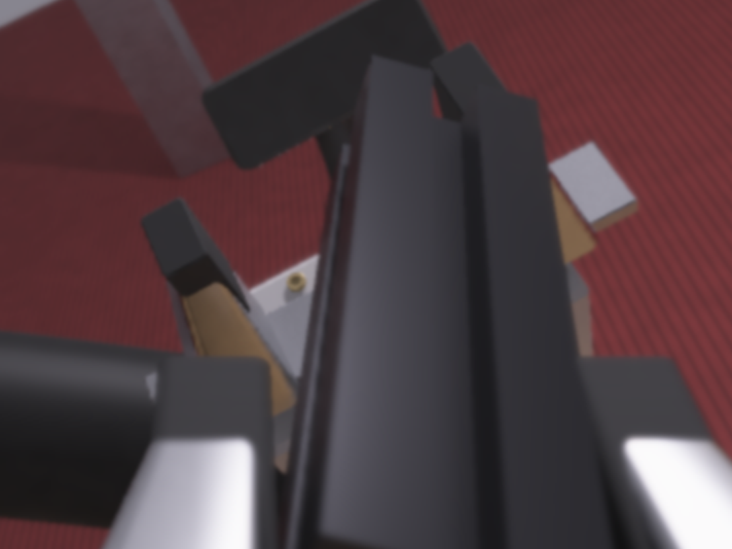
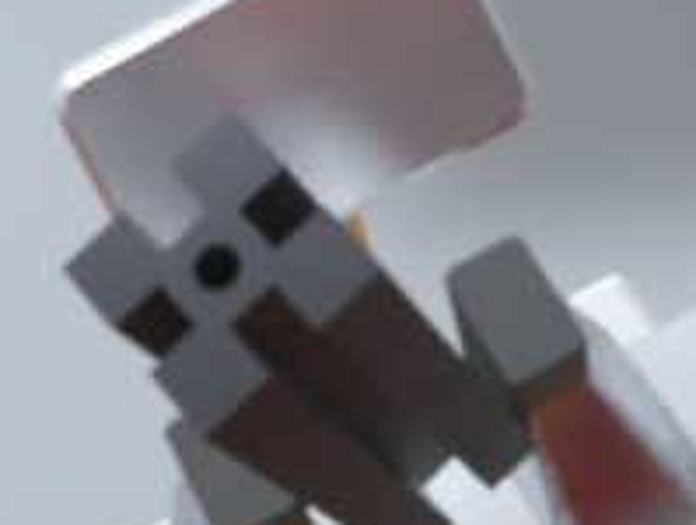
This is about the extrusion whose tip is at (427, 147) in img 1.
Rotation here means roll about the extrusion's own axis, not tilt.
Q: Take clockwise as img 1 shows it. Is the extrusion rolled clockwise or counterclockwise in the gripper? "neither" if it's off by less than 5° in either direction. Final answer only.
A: clockwise
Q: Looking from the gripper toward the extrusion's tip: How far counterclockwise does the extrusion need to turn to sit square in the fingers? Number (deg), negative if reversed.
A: 12
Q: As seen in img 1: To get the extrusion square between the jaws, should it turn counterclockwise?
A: yes
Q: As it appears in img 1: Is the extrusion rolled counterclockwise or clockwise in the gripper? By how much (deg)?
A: clockwise, 12°
